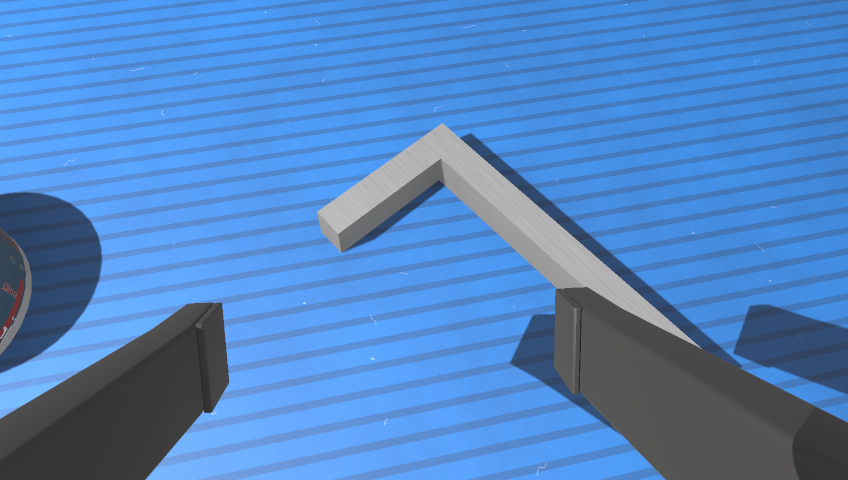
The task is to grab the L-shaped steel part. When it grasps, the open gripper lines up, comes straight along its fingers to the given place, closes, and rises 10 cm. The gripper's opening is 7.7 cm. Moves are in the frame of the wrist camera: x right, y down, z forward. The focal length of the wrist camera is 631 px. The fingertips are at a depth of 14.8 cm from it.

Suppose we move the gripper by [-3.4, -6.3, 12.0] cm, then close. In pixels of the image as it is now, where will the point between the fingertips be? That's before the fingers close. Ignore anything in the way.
[326, 145]

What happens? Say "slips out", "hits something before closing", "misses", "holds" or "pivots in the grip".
misses

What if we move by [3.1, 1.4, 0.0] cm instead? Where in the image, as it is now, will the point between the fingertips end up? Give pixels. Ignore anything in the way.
[525, 395]

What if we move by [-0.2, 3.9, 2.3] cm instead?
[391, 466]

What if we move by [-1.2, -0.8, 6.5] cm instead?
[365, 283]

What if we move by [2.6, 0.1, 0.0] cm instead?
[503, 341]

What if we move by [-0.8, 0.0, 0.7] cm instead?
[362, 331]

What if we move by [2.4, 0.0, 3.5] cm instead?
[482, 317]

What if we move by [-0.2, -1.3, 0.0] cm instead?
[385, 278]

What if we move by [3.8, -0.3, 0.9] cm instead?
[547, 316]
